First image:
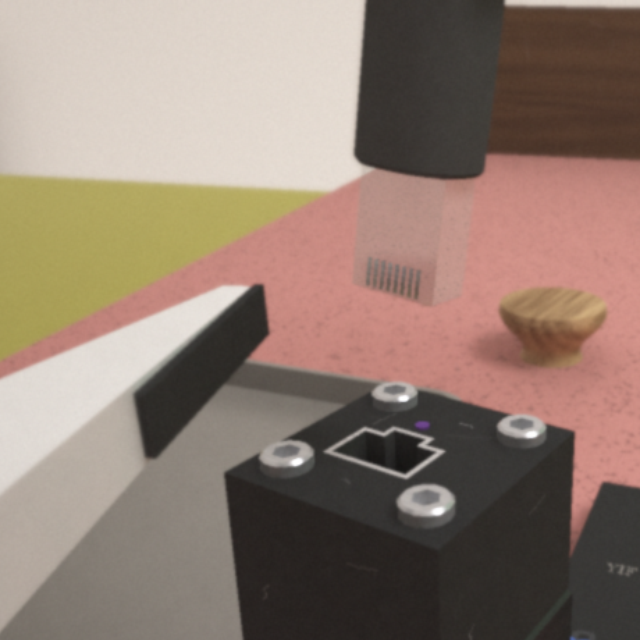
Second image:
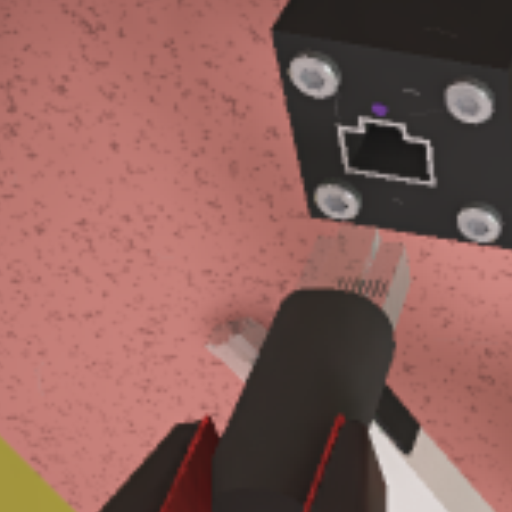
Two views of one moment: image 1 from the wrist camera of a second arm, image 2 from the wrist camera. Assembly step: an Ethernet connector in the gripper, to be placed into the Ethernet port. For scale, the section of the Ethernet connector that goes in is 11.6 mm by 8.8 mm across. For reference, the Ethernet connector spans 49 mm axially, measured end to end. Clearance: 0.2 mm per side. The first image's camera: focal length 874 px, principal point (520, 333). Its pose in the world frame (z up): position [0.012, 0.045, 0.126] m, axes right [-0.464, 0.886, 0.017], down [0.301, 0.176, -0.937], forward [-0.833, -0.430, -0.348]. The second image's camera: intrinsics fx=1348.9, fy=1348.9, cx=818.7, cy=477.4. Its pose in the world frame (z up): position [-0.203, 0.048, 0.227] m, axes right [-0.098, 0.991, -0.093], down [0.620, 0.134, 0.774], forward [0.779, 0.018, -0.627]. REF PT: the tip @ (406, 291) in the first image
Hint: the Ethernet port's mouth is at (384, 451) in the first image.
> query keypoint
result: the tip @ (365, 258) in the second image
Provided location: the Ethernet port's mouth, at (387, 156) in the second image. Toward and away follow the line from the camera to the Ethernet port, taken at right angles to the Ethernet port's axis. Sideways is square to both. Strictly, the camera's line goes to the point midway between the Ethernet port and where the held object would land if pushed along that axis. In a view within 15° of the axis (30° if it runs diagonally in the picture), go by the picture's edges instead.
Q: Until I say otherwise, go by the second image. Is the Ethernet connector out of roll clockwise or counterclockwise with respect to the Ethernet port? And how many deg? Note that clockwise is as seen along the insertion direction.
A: counterclockwise, 2 degrees

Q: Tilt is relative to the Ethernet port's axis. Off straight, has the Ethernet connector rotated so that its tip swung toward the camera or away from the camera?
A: Away from the camera

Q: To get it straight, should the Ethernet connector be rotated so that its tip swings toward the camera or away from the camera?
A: Toward the camera

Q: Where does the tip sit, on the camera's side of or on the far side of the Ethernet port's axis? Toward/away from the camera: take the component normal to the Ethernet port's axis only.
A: camera's side

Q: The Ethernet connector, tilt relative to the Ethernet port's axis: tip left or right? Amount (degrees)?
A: left, 2 degrees

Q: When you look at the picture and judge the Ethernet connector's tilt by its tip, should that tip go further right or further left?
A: The tip should go further right.
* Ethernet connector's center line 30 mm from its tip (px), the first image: (432, 33)
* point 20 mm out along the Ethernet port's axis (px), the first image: (378, 308)
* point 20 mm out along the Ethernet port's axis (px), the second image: (344, 246)
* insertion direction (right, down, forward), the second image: [0.09, -0.77, 0.63]
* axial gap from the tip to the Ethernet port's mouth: 23 mm
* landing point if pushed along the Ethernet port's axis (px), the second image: (412, 155)
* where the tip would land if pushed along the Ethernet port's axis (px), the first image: (411, 456)
